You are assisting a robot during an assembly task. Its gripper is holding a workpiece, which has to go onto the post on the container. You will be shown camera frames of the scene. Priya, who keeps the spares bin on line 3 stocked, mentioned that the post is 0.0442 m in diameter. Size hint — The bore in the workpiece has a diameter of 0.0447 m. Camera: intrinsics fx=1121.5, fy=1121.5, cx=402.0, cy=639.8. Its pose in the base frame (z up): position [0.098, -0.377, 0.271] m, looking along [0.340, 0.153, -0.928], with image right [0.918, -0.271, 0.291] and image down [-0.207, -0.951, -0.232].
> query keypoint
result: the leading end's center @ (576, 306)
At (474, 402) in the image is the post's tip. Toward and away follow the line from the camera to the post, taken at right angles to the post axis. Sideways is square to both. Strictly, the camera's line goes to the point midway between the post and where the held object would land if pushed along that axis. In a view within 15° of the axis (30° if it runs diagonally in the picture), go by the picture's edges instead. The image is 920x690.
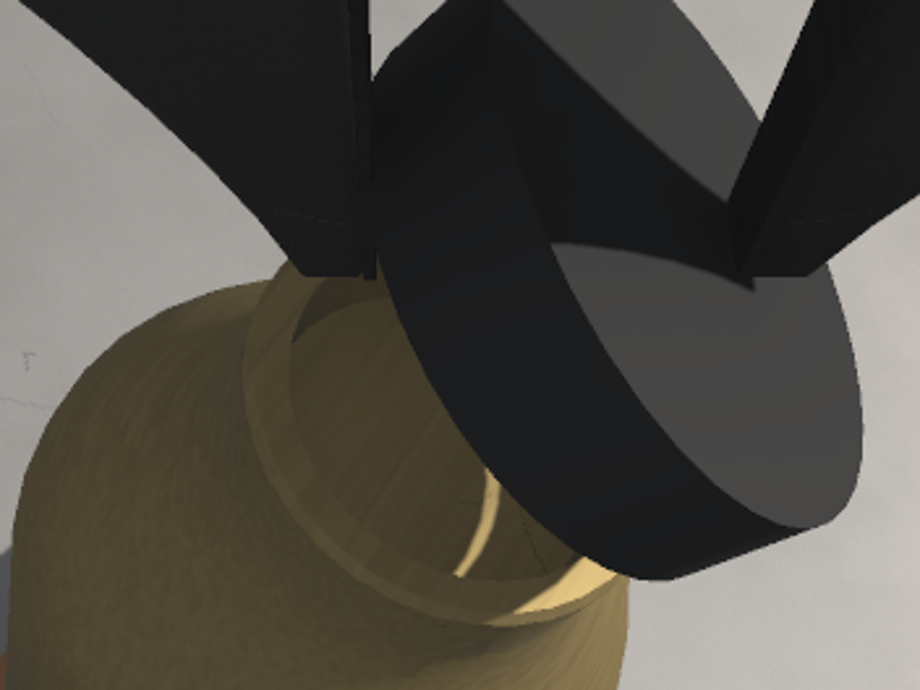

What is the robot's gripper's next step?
Swing the workpiece's rear end 18 degrees left and 18 degrees closer to the camera, pivoting on its leading end. Shift the workpiece 1.6 mm left and 1.3 mm closer to the camera. Then push it straight on.
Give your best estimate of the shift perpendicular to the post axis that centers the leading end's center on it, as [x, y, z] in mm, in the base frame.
[-2.1, 0.5, 0.1]
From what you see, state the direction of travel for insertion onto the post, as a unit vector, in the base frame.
[-0.06, -0.05, -1.00]
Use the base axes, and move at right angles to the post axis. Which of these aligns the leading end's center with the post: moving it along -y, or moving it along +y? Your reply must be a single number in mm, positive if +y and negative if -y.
+0.5
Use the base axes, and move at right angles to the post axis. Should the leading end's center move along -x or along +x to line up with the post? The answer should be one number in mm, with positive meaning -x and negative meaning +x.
+2.1
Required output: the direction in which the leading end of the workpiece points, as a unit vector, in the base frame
[-0.47, 0.02, -0.88]
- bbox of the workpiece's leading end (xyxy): [360, 34, 734, 580]
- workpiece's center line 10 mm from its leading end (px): (680, 243)
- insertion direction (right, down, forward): [-0.33, 0.29, 0.90]
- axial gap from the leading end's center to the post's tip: 16.7 mm
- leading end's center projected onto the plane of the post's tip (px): (494, 404)
